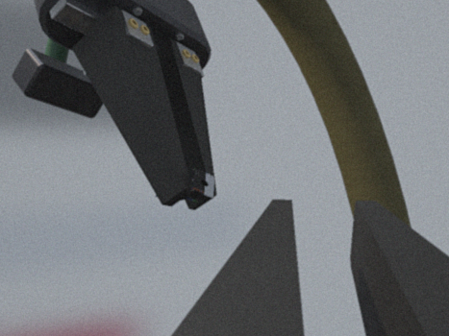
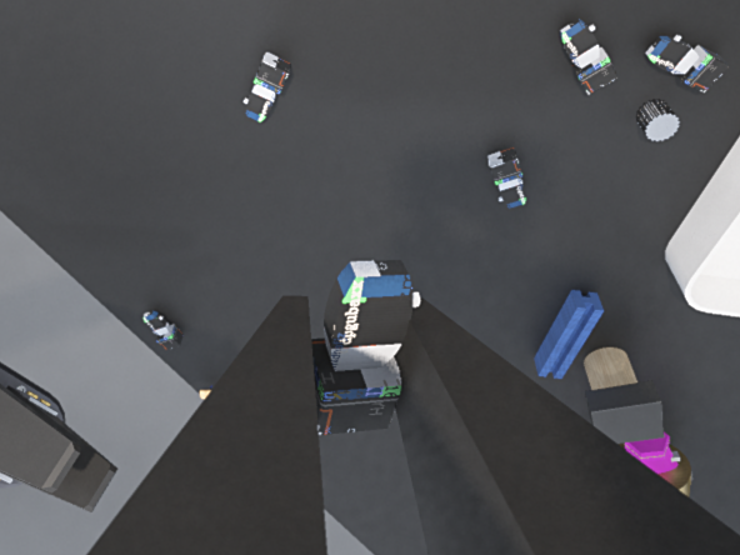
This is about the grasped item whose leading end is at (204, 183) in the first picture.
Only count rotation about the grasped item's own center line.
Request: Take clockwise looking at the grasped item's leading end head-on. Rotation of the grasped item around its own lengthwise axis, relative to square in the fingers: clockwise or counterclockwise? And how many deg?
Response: clockwise, 12 degrees

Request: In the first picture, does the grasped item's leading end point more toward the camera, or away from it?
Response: toward

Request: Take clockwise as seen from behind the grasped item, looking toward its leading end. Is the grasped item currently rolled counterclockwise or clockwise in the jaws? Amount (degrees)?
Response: counterclockwise, 12 degrees
